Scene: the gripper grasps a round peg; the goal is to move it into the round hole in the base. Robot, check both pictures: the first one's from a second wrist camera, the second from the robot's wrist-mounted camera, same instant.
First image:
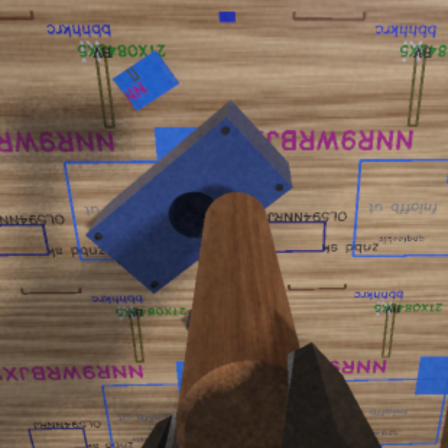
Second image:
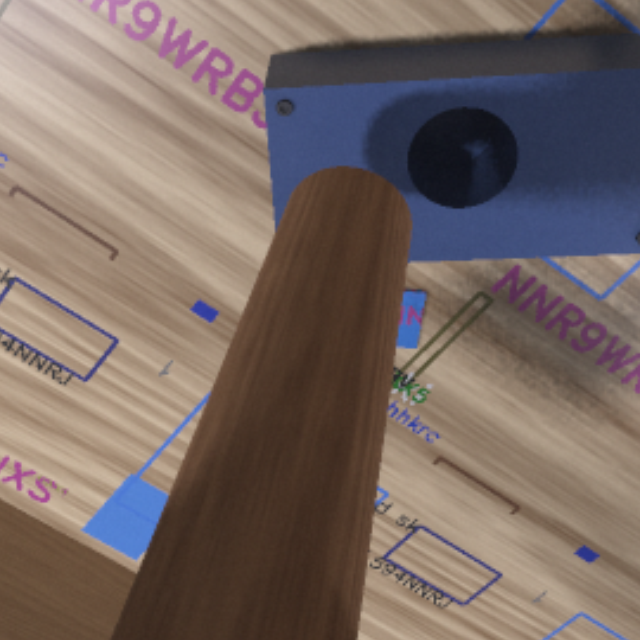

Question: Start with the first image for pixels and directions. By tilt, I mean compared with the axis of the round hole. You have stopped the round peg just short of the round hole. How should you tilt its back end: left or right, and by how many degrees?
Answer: Left, 2°
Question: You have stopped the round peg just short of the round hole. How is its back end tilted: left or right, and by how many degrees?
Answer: Right, 2°
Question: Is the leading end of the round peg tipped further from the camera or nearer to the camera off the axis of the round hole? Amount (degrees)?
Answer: further, 10 degrees
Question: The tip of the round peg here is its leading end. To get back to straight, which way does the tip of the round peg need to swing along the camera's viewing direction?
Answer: Toward the camera
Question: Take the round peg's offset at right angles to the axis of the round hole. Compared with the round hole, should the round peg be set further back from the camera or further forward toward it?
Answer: Further back
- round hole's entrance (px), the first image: (195,215)
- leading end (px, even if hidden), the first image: (236,220)
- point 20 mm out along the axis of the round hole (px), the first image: (189,234)
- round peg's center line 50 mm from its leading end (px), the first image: (238,270)
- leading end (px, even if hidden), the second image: (349,218)
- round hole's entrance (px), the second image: (462,159)
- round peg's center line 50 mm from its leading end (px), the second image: (312,356)
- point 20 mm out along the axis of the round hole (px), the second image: (474,188)
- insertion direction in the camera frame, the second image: [0.05, -0.40, 0.91]
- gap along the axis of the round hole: 38.9 mm
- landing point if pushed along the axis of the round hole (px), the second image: (345,156)
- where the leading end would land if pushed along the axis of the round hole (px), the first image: (239,185)
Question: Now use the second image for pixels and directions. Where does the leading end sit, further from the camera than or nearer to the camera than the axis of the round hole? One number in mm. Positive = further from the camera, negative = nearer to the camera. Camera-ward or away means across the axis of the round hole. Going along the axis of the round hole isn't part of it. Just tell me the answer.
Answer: -9.1
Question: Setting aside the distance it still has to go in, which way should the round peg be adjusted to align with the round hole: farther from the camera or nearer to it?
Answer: Farther
